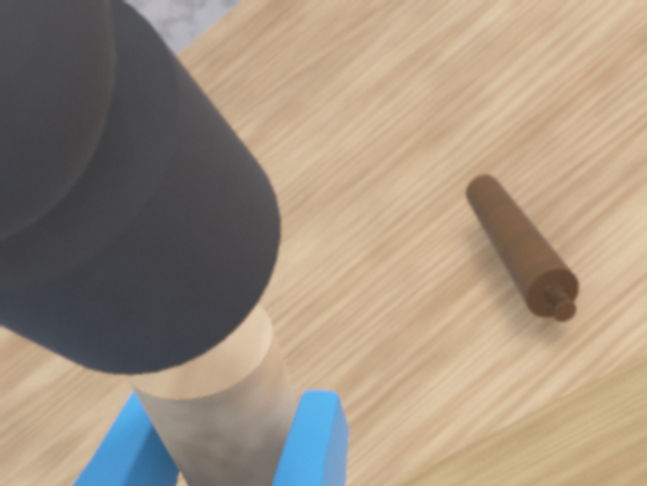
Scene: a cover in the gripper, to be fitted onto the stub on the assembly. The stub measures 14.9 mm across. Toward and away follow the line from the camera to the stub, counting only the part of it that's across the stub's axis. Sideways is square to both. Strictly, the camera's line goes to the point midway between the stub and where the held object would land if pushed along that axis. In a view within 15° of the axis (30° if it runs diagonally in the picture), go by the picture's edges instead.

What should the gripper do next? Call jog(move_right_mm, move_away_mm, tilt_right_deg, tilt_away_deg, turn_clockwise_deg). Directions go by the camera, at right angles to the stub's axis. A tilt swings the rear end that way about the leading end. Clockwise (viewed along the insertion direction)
jog(0.3, 3.4, 16, 18, 0)
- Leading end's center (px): (148, 245)
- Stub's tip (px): (196, 341)
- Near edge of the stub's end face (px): (219, 391)
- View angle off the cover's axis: 37.4°
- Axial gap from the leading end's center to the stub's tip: 0.016 m
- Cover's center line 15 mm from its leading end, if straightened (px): (76, 86)
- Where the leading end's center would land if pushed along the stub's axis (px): (204, 365)
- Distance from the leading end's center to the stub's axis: 0.003 m
